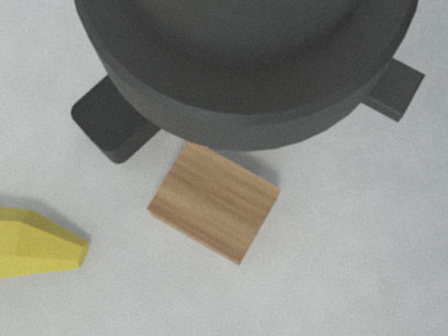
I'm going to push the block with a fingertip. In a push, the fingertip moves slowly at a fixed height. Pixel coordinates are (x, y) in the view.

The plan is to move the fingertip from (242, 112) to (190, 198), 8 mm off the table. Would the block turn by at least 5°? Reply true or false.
true
